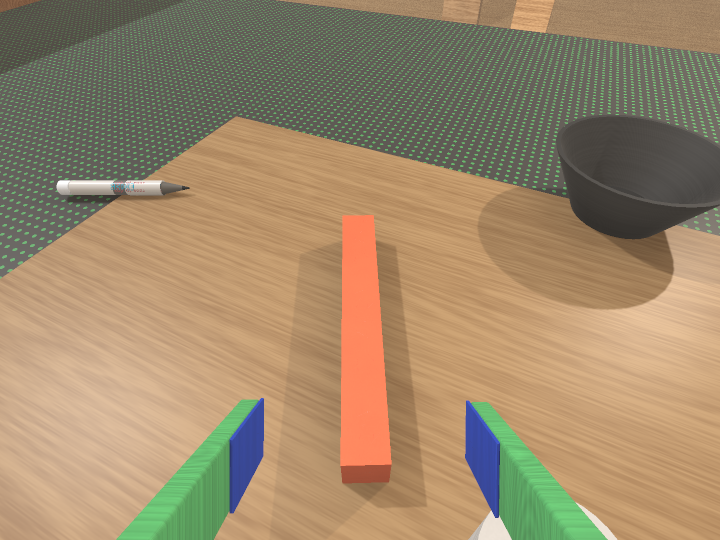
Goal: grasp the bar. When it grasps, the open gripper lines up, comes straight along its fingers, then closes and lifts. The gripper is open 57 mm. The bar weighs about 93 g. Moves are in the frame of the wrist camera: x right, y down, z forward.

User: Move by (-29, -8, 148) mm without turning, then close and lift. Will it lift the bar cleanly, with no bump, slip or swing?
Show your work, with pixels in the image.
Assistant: Open fingertips: (272, 327) and (361, 328)
Their height above the table: 7 mm
Way in: a finger hits the bar at (361, 351).
Answer: No

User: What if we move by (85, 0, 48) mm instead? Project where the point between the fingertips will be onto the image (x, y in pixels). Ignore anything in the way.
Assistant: (576, 382)

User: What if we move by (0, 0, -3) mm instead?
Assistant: (364, 432)

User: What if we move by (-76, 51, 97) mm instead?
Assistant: (214, 457)
